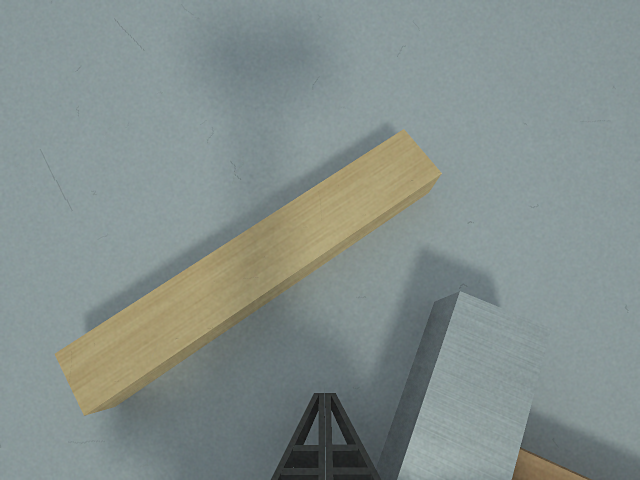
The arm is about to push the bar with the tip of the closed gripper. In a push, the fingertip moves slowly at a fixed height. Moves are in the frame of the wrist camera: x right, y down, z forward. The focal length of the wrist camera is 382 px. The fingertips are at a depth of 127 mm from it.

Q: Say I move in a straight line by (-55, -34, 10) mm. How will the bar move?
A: It slides, and turns clockwise by about 20° (seen from above).

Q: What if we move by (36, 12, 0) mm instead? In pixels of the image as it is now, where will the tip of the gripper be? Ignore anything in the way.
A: (431, 434)

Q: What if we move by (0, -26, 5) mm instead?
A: (324, 320)

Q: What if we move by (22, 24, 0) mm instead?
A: (391, 470)
